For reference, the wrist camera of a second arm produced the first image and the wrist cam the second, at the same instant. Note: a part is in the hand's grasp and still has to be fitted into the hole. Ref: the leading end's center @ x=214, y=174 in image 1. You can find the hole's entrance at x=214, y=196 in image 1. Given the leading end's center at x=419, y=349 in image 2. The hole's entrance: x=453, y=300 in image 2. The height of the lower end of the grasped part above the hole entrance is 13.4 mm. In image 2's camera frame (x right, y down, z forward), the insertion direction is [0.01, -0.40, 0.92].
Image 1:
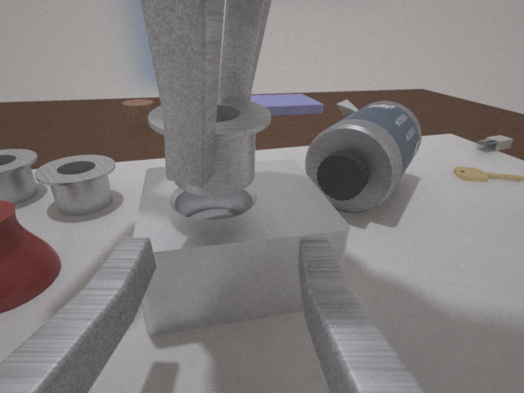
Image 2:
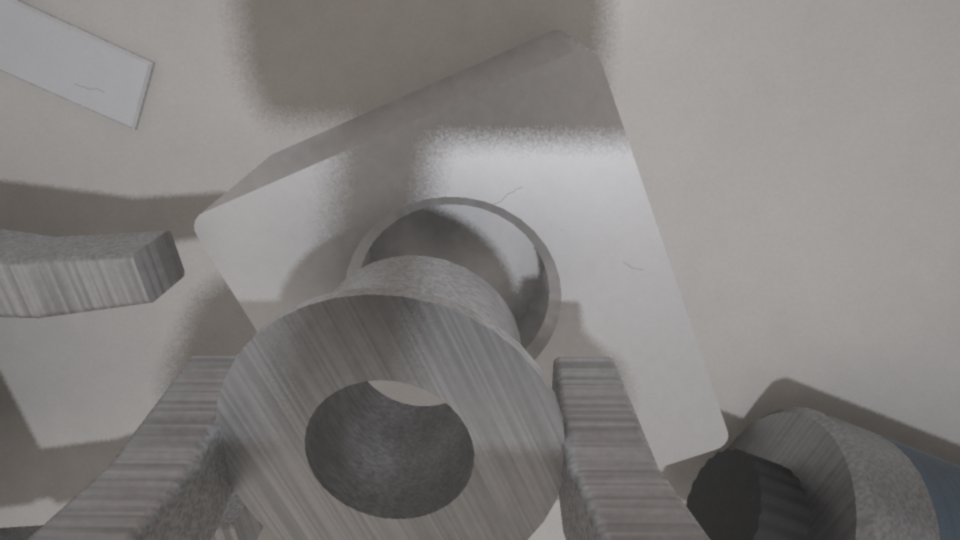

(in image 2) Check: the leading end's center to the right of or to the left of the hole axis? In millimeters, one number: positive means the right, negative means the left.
-4.6
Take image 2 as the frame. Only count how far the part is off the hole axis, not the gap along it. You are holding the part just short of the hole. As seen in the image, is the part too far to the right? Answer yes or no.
No
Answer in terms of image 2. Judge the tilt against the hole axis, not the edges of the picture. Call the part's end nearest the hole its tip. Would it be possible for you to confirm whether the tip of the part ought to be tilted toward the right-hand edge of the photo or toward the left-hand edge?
It ought to be tilted toward the left-hand edge.
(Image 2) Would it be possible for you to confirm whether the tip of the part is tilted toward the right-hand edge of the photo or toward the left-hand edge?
It is tilted toward the right-hand edge.
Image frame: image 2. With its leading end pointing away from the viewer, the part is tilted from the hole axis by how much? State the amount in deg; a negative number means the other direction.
-1
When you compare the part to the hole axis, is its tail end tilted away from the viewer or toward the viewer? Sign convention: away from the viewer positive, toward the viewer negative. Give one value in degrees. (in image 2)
1
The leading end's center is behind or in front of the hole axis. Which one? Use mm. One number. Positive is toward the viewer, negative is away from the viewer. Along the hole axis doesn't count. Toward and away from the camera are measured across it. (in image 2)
-3.2
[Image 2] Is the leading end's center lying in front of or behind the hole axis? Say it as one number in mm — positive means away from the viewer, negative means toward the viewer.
3.2
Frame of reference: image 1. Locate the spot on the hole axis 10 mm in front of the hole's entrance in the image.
x=213, y=176
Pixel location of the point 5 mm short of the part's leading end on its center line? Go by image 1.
x=214, y=164
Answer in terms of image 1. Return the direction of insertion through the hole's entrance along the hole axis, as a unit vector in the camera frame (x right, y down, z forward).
[-0.03, 0.88, 0.48]
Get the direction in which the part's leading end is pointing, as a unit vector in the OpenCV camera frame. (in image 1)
[-0.02, 0.85, 0.52]
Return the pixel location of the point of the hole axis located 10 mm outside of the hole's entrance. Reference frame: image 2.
x=450, y=326
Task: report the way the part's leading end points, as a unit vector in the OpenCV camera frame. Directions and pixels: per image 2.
[0.06, -0.40, 0.91]
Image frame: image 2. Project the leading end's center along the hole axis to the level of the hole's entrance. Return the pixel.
x=425, y=312
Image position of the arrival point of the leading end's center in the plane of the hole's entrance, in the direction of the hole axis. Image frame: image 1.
x=215, y=202
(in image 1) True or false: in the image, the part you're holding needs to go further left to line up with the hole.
True
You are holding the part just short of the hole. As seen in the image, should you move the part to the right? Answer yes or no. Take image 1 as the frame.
No
